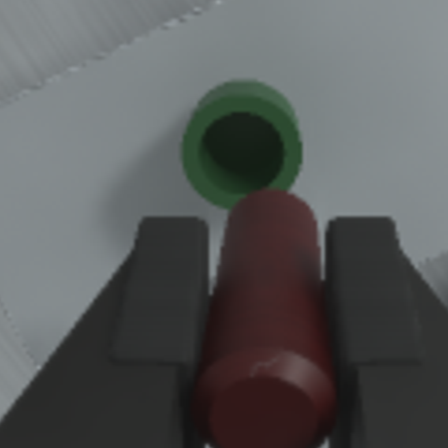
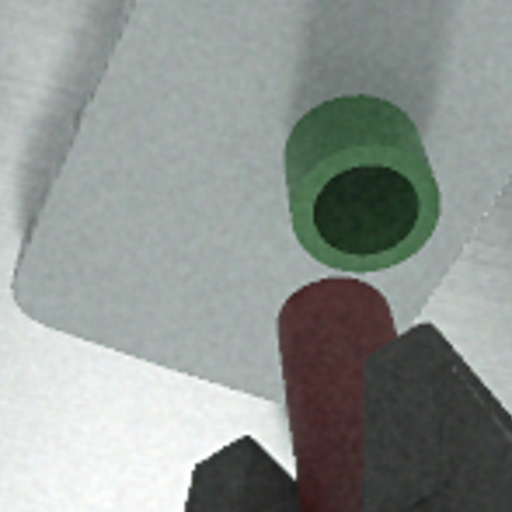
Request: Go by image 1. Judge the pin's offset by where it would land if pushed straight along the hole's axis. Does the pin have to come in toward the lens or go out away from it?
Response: in
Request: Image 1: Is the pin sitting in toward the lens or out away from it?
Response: out
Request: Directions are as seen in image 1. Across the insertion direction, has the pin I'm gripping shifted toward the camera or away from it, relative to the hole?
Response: It has shifted away from the camera.
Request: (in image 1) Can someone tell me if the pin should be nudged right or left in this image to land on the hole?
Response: It should be nudged left.
